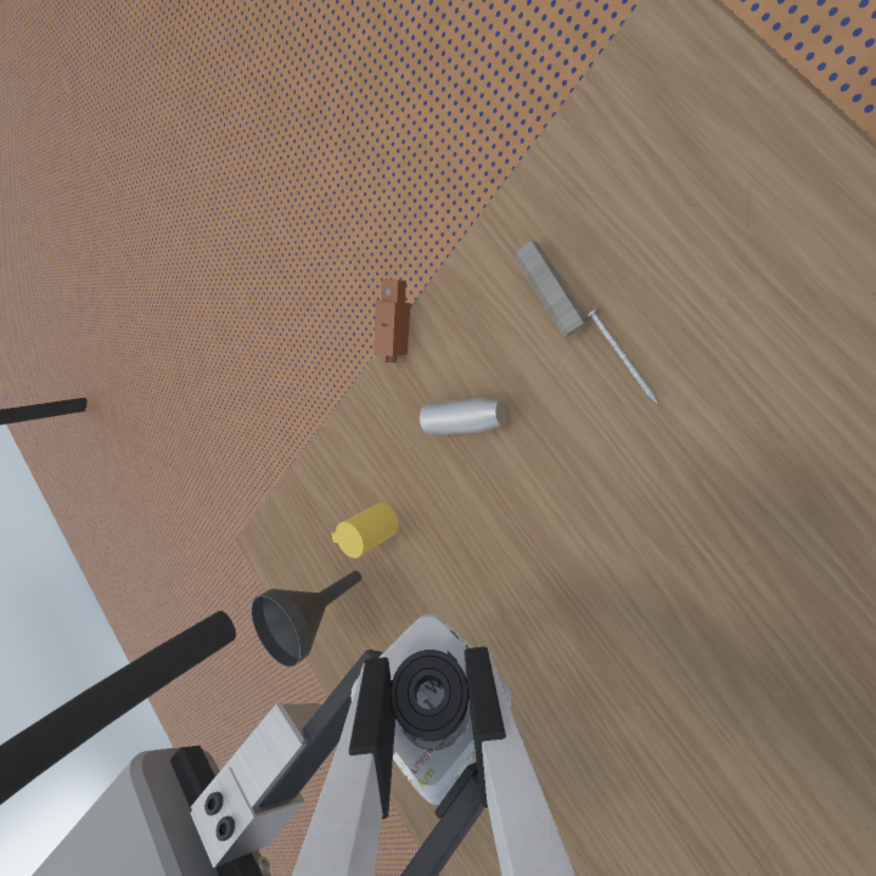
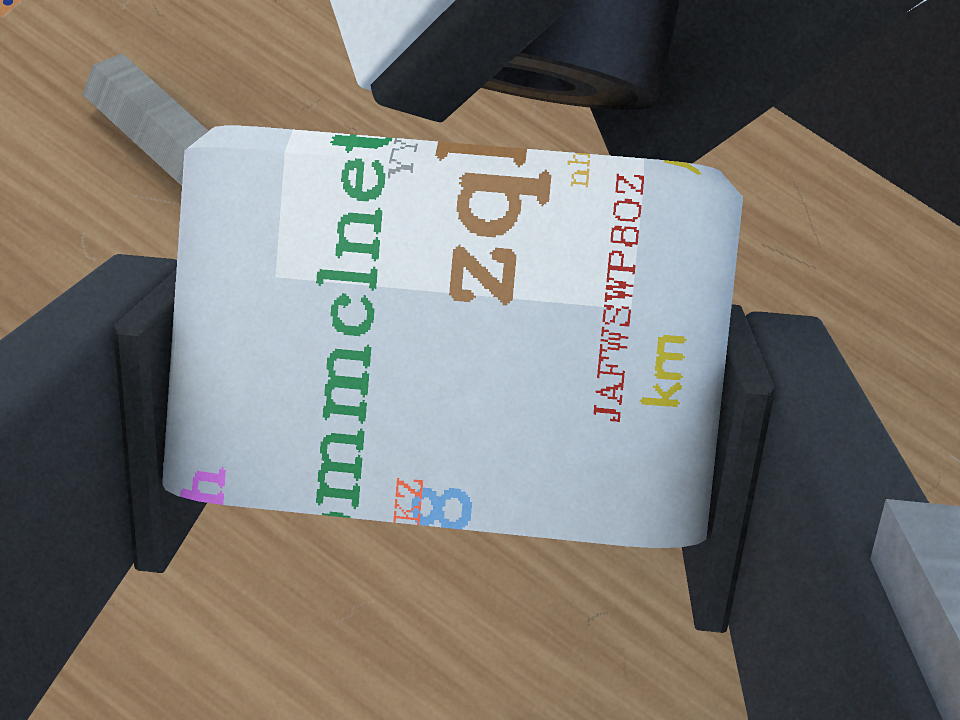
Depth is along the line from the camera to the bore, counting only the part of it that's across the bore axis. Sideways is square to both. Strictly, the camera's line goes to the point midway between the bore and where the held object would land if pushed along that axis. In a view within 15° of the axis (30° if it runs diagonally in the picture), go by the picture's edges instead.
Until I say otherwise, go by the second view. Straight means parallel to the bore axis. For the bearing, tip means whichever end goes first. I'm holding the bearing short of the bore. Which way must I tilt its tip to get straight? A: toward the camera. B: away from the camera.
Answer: A

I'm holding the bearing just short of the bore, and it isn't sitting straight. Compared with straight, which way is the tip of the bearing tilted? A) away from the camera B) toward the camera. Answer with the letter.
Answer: A

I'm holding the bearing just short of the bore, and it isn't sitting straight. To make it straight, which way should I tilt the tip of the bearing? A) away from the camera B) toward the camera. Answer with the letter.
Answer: B

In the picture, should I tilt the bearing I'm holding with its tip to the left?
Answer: No
